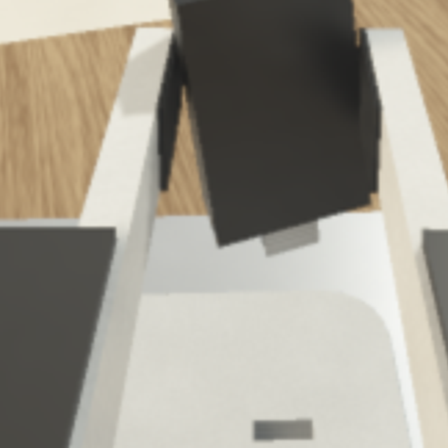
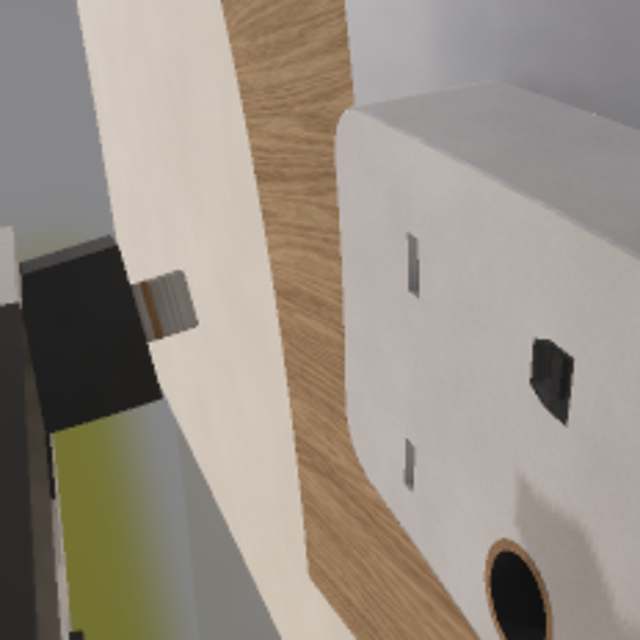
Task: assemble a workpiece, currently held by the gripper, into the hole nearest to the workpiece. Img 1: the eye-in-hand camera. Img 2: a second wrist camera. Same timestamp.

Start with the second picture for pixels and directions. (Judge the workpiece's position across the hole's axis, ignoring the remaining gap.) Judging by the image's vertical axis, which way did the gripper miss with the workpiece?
Up
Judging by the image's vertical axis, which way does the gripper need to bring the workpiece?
Down
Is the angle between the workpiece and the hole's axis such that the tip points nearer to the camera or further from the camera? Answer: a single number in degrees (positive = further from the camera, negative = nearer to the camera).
-3
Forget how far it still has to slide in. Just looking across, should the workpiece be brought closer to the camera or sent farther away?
closer
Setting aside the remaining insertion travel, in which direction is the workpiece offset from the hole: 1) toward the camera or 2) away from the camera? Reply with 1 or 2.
2
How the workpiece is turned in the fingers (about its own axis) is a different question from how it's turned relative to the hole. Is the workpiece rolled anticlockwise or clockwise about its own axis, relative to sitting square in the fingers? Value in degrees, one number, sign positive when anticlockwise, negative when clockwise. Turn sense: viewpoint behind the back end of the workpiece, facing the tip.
15
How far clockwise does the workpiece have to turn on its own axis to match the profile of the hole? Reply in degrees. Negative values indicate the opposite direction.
13
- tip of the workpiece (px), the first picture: [291, 244]
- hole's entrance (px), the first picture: [283, 429]
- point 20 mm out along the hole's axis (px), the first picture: [284, 344]
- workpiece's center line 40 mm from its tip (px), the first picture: [263, 34]
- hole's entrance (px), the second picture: [413, 265]
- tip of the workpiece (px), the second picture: [190, 297]
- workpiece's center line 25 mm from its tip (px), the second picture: [37, 345]
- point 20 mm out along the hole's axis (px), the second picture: [300, 293]
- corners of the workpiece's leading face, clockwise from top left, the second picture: [181, 270], [184, 272], [199, 324], [196, 321]
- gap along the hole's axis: 36.7 mm
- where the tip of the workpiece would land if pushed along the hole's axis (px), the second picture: [400, 248]
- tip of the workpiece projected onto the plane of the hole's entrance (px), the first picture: [288, 405]
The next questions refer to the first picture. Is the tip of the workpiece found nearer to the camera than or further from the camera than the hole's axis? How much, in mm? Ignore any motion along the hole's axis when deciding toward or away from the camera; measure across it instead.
further, 4.8 mm
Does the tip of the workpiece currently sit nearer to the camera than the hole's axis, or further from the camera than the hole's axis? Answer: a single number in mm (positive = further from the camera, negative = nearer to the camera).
4.8
